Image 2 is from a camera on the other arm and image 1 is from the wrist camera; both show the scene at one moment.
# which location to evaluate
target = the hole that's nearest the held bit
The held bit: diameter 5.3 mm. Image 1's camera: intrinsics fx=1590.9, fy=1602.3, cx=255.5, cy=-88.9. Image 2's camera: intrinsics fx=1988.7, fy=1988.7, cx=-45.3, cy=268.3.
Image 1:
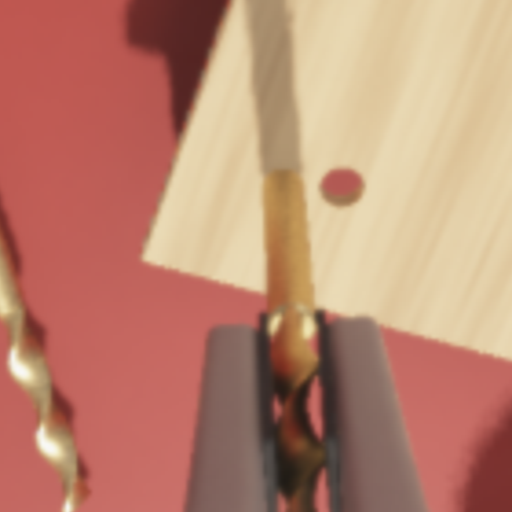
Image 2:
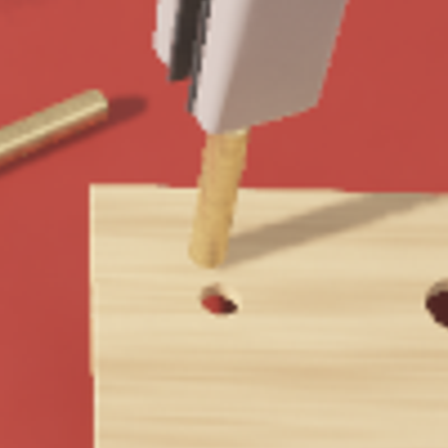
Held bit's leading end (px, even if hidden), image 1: [283, 185]
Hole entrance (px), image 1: [342, 187]
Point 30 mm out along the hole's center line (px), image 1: [361, 340]
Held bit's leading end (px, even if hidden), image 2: [206, 255]
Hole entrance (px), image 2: [220, 299]
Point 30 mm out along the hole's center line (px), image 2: [248, 152]
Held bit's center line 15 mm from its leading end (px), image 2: [219, 185]
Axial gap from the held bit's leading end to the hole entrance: 0.6 mm
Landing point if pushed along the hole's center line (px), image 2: [206, 258]
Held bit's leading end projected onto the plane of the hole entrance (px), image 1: [283, 182]
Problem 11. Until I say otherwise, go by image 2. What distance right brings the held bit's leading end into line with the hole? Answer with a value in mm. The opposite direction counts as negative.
2.9
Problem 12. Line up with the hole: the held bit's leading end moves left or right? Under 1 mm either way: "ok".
Right
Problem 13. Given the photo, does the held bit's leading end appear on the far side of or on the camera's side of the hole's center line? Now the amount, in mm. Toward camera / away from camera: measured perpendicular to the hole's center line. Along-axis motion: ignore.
6.6 mm to the far side
